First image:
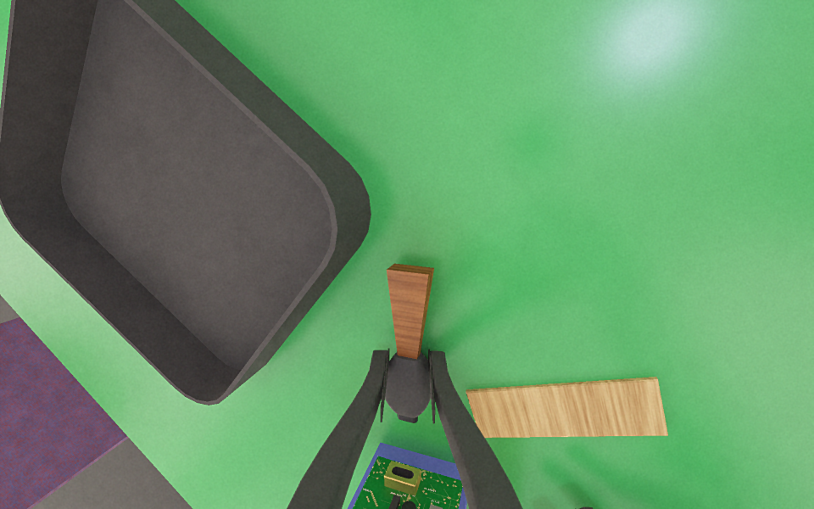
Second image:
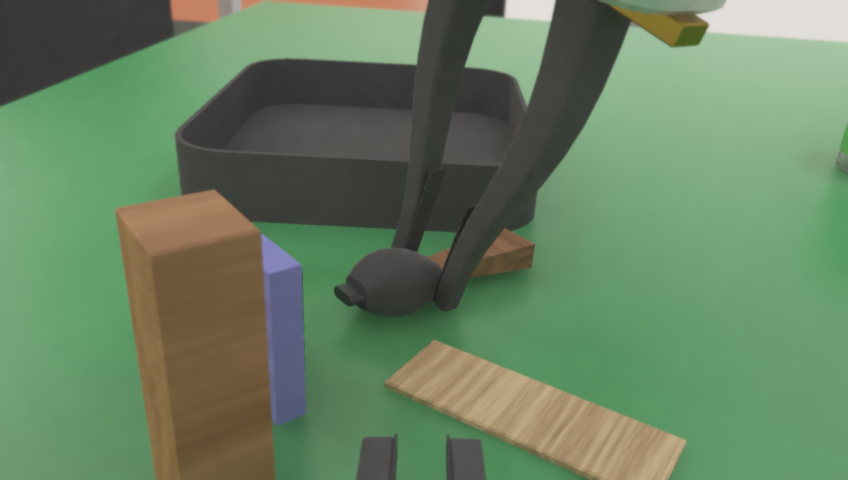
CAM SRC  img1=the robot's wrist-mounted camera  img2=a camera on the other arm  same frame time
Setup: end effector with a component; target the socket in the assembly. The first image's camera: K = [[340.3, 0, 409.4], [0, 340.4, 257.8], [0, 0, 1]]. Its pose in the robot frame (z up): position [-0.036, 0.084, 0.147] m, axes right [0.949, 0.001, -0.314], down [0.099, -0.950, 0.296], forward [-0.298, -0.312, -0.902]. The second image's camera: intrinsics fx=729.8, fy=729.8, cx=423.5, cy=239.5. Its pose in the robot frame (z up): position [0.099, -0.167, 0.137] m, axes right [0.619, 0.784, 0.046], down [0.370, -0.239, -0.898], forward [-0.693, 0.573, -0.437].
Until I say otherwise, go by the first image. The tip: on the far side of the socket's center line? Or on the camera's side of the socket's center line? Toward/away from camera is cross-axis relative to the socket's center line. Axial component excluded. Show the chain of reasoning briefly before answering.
The first image: tip at [407, 418], socket at [402, 472]
The second image: tip at [342, 296], socket at [275, 290]
Let g be the gap along the axis, d the offset away from the first image's camera, and s the offset to the right in the first image
s ≈ 2.7 mm
In the first image it looks 23.9 mm out along the axis: 0.64 g + 0.77 d - 0.01 s = 23.9
In the second image it looks 20.4 mm out along the axis: 0.92 g - 0.31 d + 0.24 s = 20.4
Solving: g = 25.0 mm, d = 10.3 mm
So: far side
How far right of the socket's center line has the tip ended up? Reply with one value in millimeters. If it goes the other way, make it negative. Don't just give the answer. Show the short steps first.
Tip at [407, 418], socket at [402, 472]
Gap along the axis ≈ 24.9 mm
Pushed straight in, it lands at [407, 455]
Its miss has a component of 5.0 px right
Scale that way ≈ 1.87 px/mm
Offset = 5.0 / 1.87 = 2.7 mm
So: 2.7
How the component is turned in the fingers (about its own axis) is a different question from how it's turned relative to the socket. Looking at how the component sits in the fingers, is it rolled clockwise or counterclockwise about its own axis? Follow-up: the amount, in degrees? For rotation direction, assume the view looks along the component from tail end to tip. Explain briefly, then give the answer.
Across its tip, its midline runs from [398, 416] to [417, 421]
Square in the fingers, that would run from [397, 418] to [417, 419]
So it's rolled about 18° clockwise
So: 18° clockwise
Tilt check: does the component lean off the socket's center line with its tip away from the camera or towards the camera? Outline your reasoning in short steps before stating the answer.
Tip at [407, 418]
50 mm back along its center line: [409, 333]
If it were straight, that would be at [407, 335]
The difference has a component of 2.1 px away from the camera
At about 1.09 px/mm, that's 2.1 / 1.09 = 1.9 mm
Its tail end leans asin(1.9 / 50) = 2° that way, so its tip points towards the camera
So: towards
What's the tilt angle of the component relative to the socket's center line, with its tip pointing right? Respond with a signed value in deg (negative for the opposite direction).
-1
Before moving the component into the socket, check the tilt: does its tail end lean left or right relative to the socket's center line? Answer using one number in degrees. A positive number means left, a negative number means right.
-1
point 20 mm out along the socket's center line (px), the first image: [402, 442]
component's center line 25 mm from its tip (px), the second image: [401, 279]
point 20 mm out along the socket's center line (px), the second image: [330, 273]
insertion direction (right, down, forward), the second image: [-0.78, 0.24, -0.57]
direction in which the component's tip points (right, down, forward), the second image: [-0.78, 0.20, -0.59]
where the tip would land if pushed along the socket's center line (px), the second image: [275, 318]
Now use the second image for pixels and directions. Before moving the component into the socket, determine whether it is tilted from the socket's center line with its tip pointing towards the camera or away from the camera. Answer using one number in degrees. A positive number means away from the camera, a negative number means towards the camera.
-1
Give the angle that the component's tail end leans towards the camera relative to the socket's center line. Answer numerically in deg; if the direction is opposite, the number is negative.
-1
